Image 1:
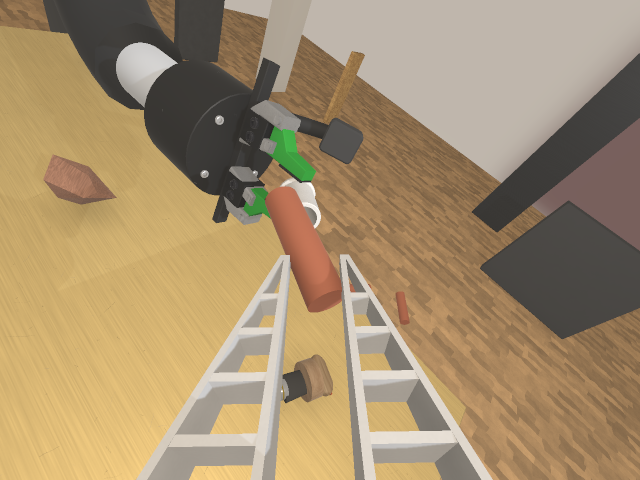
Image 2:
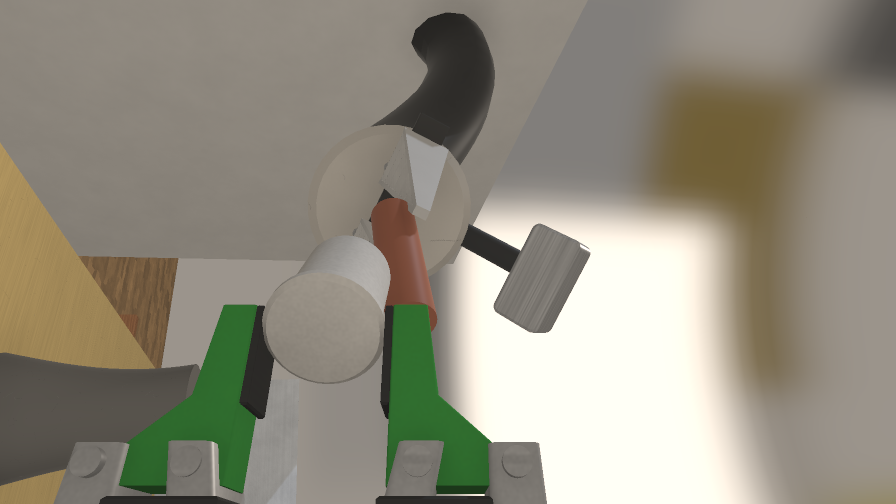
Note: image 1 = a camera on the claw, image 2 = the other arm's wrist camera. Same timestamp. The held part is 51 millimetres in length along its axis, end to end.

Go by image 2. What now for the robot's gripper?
Swing the held part's tail end 13.3° right and 15.7° away from the camera, pivoting on its tip. Move the held part 17 mm left and 14 mm towards the camera. Then slide it straight in.
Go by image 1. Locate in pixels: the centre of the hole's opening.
(302, 219)
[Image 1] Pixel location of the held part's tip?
(281, 199)
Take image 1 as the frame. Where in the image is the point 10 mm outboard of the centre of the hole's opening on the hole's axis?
(305, 230)
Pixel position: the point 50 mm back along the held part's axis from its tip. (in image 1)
(327, 300)
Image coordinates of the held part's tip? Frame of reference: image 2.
(409, 322)
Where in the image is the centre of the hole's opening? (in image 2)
(348, 275)
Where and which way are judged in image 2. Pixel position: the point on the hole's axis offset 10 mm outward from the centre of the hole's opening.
(354, 260)
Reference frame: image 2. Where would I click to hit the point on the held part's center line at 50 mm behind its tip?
(392, 217)
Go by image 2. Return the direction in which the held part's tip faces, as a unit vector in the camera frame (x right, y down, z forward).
[0.16, 0.60, -0.78]
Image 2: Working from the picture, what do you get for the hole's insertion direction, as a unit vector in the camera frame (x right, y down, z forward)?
[0.00, 0.33, -0.94]
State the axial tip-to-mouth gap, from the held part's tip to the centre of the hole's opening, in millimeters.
13 mm
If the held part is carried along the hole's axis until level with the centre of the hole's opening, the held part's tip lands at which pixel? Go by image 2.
(407, 346)
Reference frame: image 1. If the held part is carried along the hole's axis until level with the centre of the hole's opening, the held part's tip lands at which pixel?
(279, 185)
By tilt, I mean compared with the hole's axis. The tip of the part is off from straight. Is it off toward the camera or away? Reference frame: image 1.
toward
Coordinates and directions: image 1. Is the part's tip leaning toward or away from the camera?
It's leaning toward the camera.
